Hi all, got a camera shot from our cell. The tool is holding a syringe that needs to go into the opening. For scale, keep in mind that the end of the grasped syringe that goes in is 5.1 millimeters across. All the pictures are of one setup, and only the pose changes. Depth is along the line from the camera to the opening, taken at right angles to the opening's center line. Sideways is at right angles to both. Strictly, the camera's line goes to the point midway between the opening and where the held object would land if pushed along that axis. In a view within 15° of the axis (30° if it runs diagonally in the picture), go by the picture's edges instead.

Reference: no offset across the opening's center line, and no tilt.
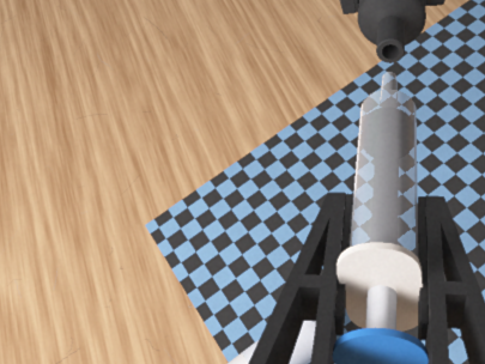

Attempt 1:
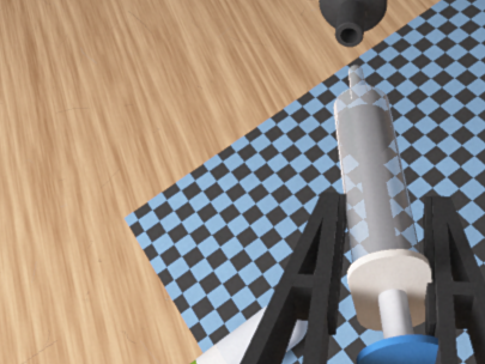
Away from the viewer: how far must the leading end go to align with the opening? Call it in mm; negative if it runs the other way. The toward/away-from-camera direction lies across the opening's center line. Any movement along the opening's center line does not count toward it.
-2
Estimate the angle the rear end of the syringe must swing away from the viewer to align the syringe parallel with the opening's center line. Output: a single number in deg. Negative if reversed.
-2

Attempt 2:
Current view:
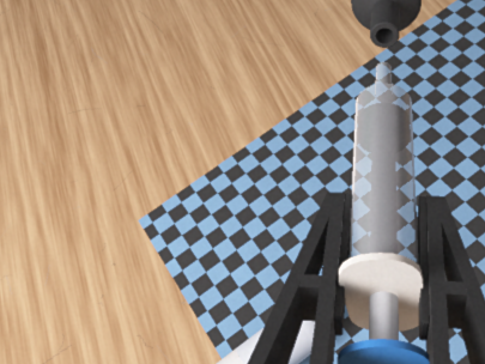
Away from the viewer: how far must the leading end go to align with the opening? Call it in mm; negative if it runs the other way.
-3
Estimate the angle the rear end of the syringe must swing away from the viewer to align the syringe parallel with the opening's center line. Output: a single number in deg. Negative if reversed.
-4

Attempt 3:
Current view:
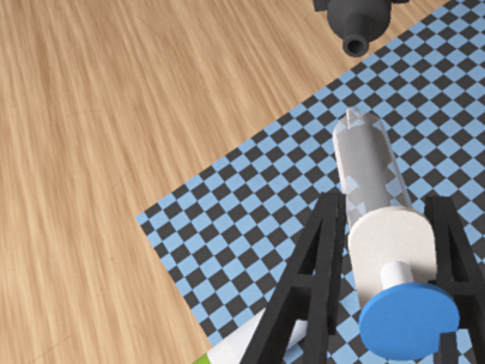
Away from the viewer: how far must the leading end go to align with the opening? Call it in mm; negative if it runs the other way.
-6
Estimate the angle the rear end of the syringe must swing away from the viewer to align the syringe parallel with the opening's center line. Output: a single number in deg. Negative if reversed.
15

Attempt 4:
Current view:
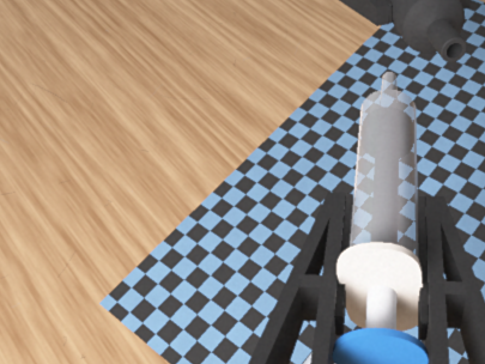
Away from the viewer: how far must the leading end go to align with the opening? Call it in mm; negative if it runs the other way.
15

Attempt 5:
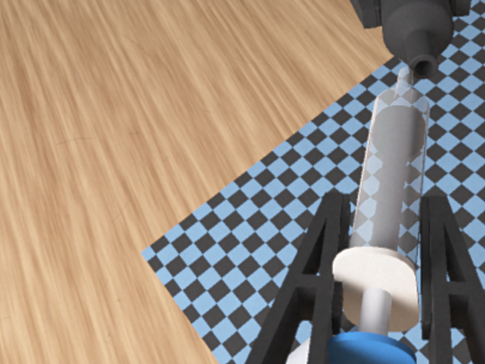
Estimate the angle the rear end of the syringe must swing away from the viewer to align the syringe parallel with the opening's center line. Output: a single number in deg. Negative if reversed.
-1

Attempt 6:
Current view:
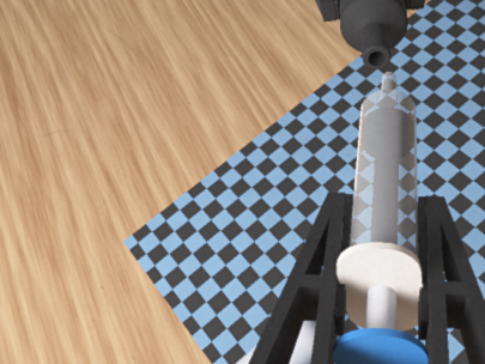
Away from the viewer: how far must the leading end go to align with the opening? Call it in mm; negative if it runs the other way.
1
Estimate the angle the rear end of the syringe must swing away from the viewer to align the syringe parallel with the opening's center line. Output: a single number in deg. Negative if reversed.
1

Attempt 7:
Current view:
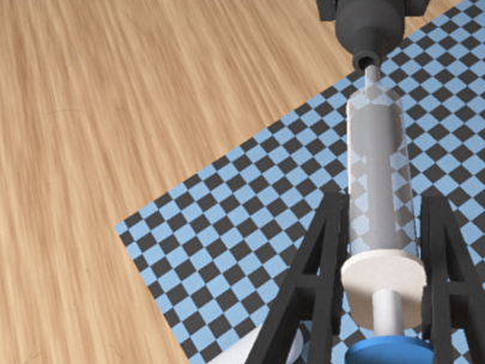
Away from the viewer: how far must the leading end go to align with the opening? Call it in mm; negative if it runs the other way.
1
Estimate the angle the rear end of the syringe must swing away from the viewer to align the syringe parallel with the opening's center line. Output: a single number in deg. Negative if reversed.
-2
